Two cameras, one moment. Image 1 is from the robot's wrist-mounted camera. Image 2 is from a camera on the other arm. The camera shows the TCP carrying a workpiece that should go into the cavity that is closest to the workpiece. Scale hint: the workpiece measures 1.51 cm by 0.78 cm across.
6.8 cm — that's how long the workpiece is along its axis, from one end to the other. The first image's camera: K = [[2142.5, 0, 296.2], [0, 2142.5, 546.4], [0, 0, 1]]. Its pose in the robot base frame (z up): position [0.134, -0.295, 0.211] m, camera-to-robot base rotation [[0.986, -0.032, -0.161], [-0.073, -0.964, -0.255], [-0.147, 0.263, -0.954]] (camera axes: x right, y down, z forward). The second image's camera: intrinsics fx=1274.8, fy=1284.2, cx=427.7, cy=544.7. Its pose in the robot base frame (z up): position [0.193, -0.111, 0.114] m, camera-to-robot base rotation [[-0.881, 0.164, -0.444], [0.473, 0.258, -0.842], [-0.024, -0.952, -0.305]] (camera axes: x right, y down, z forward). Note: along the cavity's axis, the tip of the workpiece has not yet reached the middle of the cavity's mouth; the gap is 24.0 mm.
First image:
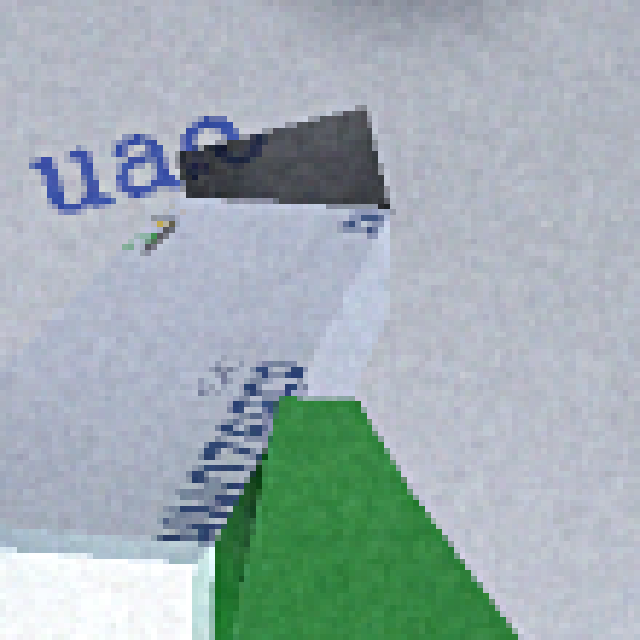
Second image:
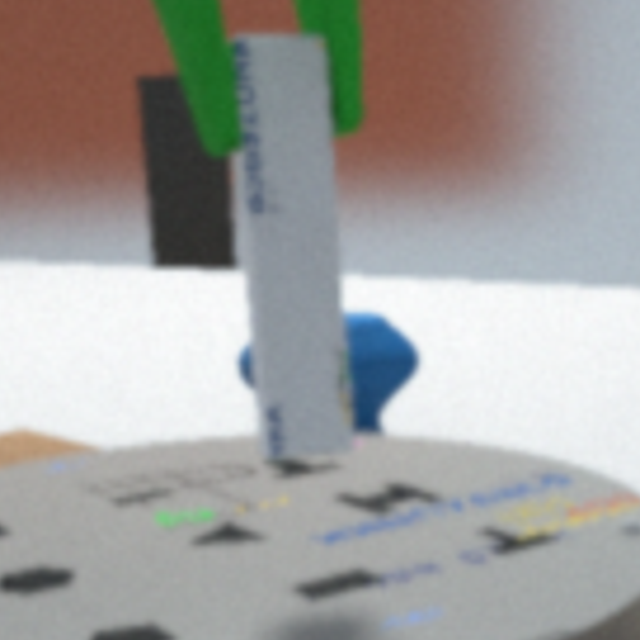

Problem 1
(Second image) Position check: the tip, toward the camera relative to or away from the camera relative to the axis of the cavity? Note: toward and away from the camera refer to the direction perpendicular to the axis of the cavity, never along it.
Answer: Away
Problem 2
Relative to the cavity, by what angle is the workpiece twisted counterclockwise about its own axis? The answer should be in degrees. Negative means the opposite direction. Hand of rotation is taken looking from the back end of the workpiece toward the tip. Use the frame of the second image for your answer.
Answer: -16
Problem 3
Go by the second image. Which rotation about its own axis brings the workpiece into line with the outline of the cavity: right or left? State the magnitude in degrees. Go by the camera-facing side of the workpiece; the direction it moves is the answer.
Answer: Right, 16°
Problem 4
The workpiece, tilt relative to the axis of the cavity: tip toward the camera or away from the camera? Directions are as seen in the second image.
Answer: Toward
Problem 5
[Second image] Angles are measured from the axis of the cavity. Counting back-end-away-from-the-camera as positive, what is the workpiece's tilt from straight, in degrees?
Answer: 5 degrees
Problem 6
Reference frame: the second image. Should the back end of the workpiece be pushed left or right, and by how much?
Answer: Right, 2°
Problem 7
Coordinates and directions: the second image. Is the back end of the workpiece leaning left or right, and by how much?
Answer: Left, 2°
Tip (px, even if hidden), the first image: (282, 255)
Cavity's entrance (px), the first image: (283, 184)
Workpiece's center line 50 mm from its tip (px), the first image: (126, 483)
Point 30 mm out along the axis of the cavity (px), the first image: (215, 229)
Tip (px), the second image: (307, 453)
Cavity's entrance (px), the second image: (337, 584)
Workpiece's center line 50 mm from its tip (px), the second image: (282, 155)
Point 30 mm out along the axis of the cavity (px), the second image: (330, 420)
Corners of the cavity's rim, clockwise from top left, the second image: (286, 588), (360, 568), (388, 580), (314, 601)
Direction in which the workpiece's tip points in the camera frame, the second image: [0.06, 0.97, 0.23]
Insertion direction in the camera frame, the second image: [0.02, 0.95, 0.30]
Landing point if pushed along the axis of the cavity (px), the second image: (314, 583)
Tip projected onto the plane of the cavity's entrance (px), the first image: (328, 216)
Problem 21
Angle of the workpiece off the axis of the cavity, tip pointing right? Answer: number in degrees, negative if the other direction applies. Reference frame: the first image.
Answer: 0
